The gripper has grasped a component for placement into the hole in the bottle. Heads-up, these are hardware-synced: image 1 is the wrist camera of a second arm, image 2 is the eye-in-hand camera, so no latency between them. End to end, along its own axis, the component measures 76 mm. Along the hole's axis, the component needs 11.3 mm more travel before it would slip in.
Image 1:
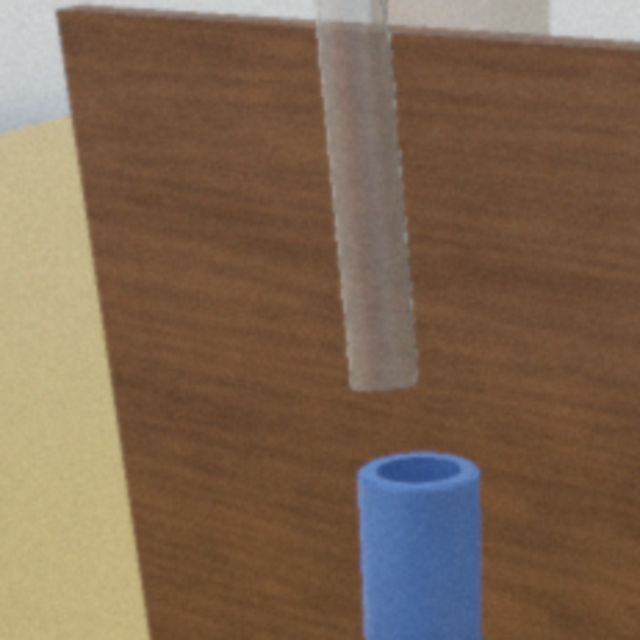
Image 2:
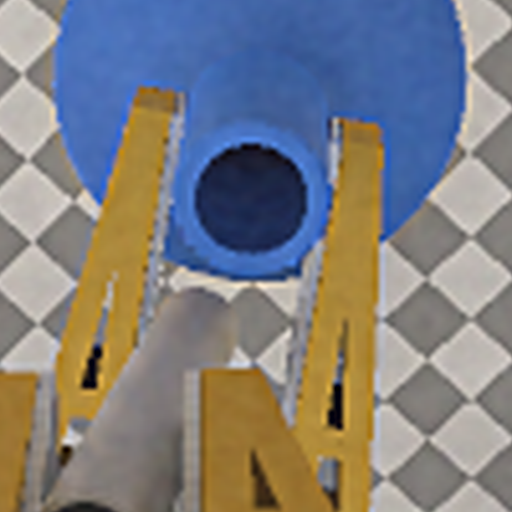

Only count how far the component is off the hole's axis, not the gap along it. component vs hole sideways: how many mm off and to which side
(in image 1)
3 mm, left
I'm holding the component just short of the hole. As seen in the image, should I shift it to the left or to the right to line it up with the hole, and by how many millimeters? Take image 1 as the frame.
To the right, 3 mm
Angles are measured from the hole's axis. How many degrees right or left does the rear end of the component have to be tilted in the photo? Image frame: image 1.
3° right.
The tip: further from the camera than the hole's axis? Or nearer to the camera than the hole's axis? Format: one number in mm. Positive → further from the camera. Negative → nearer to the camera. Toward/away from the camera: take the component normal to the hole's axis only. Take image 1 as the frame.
-8
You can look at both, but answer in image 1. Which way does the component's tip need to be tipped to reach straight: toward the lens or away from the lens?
Away from the lens, by 7°.
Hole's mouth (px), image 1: (418, 469)
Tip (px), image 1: (385, 385)
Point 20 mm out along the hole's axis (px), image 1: (413, 281)
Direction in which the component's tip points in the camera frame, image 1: [0.08, 0.95, 0.30]
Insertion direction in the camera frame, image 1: [0.02, 0.91, 0.41]
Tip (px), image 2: (196, 329)
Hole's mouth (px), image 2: (251, 199)
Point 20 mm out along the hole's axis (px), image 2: (247, 262)
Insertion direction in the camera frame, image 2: [0.04, -0.28, 0.96]
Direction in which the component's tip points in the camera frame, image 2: [0.08, -0.17, 0.98]
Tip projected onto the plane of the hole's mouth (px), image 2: (200, 291)
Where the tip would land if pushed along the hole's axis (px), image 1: (389, 494)
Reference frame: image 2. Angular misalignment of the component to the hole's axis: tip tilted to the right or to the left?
Right
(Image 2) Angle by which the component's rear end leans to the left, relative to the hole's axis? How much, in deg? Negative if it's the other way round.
2
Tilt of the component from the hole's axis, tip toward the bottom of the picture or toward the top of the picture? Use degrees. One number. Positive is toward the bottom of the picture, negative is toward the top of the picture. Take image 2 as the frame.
7
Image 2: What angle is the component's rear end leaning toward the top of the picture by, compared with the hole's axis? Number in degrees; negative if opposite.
7
